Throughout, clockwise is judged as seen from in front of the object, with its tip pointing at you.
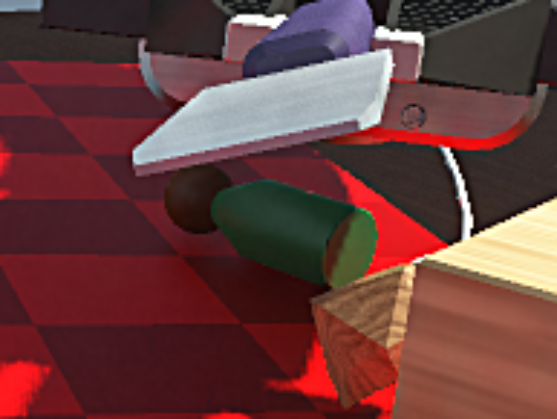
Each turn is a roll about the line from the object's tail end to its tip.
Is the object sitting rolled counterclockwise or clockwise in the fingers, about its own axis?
Counterclockwise
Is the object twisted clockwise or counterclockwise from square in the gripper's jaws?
Counterclockwise
